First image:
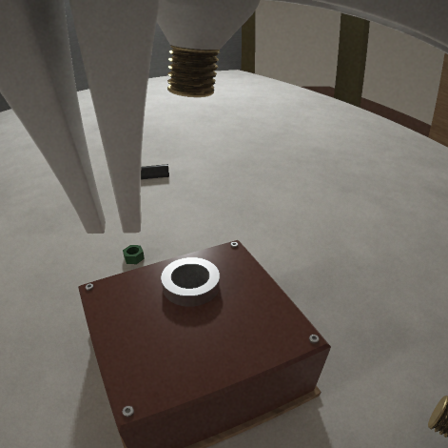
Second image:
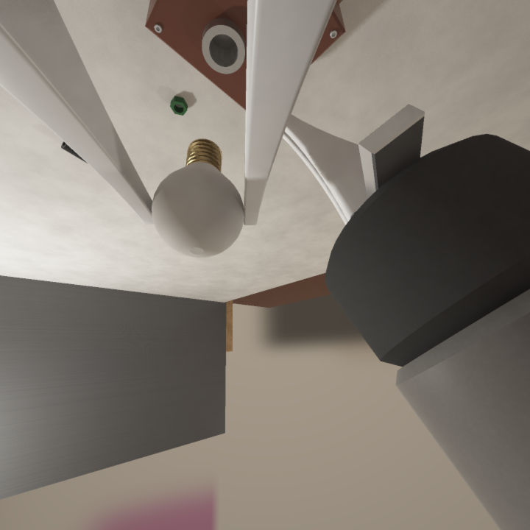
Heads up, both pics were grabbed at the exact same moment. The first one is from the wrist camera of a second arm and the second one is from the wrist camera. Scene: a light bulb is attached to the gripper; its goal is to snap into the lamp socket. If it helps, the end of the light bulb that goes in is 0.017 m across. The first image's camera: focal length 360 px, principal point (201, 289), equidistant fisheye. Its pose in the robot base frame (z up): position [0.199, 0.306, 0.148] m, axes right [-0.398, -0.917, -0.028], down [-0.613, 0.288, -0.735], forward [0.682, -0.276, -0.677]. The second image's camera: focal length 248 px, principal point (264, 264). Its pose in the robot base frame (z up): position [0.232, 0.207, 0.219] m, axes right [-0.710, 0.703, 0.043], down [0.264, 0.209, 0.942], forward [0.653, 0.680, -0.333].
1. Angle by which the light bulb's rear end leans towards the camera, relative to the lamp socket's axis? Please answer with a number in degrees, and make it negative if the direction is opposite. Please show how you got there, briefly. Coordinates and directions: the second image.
Leading end at (205, 152)
50 mm back along its center line: (198, 234)
If it were straight, that would be at (200, 243)
The difference has a component of 7.6 px closer to the camera
At about 1.02 px/mm, that's 7.6 / 1.02 = 7.5 mm
Its rear end leans asin(7.5 / 50) = 9° that way, so its leading end points farther from the camera
Answer: 9
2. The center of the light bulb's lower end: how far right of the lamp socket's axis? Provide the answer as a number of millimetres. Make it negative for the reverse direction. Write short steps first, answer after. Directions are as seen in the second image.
Leading end at (205, 152), lamp socket at (223, 51)
Gap along the axis ≈ 78.1 mm
Pushed straight in, it lands at (209, 51)
Its miss has a component of 14.1 px left
Scale that way ≈ 1.71 px/mm
Offset = 14.1 / 1.71 = 8.2 mm
Answer: -8.2
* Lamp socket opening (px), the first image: (190, 275)
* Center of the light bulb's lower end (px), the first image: (190, 91)
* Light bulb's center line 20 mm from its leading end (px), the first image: (196, 37)
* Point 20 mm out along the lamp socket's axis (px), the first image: (187, 238)
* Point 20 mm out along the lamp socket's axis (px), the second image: (223, 73)
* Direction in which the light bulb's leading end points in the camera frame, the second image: [-0.06, -0.88, 0.47]
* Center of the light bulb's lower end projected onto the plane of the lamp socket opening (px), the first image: (197, 264)
